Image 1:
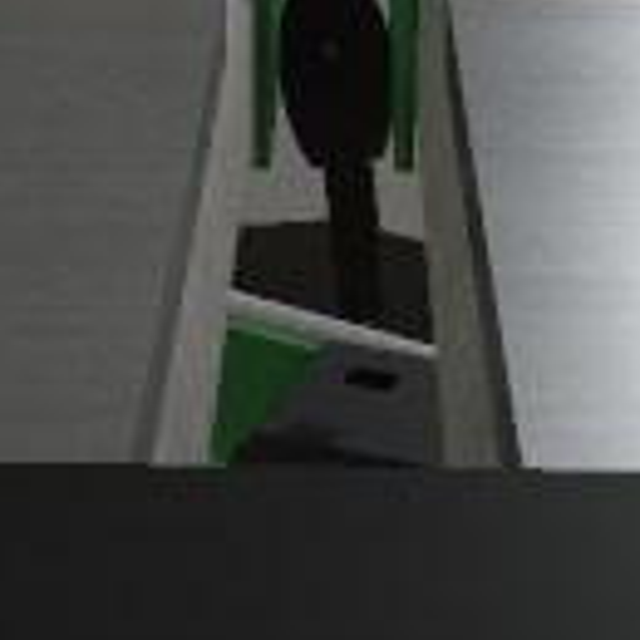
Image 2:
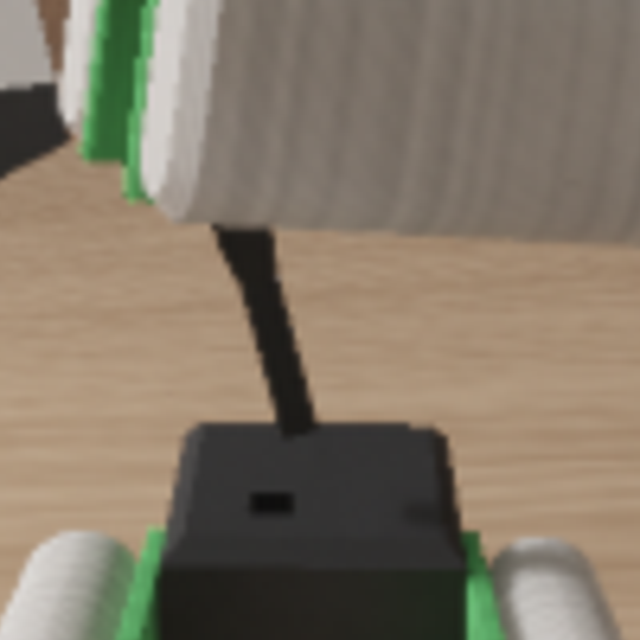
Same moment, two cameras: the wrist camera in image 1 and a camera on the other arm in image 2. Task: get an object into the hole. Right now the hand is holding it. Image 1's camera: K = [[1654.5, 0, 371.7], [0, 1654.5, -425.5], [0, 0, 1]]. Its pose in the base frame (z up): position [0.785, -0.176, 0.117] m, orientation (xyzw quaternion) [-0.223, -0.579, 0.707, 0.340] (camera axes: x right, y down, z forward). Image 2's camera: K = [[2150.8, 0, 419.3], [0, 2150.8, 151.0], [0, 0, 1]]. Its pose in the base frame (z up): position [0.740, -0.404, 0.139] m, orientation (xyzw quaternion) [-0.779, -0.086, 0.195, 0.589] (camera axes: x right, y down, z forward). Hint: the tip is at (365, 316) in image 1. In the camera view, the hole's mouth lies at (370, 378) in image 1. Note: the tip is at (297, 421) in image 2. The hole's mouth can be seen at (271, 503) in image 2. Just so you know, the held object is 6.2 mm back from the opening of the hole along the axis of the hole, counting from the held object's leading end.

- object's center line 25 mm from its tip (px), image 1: (331, 22)
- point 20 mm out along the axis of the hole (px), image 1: (376, 152)
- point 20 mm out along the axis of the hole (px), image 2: (276, 230)
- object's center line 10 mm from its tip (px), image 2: (264, 300)
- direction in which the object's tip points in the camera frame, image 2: [0.20, 0.88, 0.43]
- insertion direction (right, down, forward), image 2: [-0.03, 0.98, 0.21]
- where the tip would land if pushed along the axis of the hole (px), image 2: (296, 504)
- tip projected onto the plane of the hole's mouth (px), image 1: (363, 387)

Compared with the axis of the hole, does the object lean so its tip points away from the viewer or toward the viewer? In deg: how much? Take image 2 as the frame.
away, 14 degrees

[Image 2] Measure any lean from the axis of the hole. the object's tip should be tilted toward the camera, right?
yes

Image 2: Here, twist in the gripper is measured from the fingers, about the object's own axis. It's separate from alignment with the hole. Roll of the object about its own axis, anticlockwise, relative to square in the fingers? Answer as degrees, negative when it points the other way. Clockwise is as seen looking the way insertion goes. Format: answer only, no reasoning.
-14

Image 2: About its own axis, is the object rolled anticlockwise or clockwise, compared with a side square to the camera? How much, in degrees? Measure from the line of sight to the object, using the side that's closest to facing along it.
Hard to tell from this view: somewhere between 13 degrees clockwise and 39 degrees anticlockwise. I'd look again from closer, or from another side.

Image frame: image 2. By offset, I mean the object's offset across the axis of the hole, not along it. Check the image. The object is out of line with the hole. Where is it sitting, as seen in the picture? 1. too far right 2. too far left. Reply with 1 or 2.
1

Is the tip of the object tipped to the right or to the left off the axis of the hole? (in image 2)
right

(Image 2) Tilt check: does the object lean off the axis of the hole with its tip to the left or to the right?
right
